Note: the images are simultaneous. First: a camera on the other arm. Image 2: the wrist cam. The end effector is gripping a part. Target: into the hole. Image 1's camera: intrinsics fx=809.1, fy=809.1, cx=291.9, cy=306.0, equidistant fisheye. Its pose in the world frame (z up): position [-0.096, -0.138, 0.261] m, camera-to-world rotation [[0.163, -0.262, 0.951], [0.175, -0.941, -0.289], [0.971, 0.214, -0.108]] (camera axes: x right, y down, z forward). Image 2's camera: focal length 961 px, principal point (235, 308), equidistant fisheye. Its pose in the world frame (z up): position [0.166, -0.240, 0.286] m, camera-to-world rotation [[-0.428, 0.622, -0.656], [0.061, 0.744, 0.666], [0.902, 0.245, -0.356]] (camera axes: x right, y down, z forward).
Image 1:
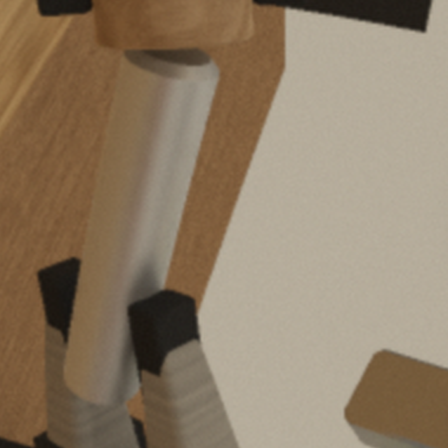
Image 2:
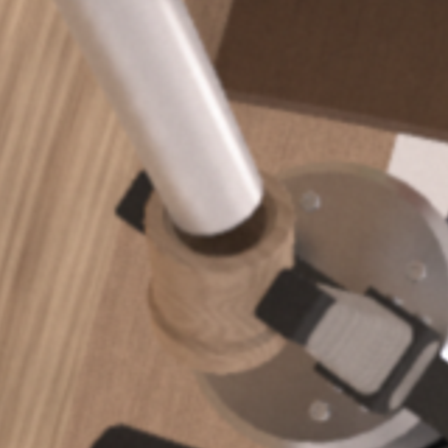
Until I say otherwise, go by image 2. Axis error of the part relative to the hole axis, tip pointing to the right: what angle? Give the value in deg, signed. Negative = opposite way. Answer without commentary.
17.7
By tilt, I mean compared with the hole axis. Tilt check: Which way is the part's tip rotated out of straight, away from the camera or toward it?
The tip is rotated 4.4° toward the camera.
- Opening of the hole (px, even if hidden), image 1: (173, 38)
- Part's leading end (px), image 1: (174, 51)
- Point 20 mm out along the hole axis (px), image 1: (178, 148)
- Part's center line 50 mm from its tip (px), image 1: (120, 283)
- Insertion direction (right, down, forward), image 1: [0.00, -0.90, -0.44]
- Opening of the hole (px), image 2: (219, 213)
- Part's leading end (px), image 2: (219, 204)
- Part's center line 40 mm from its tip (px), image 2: (135, 33)
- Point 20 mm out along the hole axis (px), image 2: (217, 136)
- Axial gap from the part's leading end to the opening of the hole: 2.3 mm
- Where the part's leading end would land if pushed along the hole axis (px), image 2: (220, 213)
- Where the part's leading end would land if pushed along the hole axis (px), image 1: (174, 38)
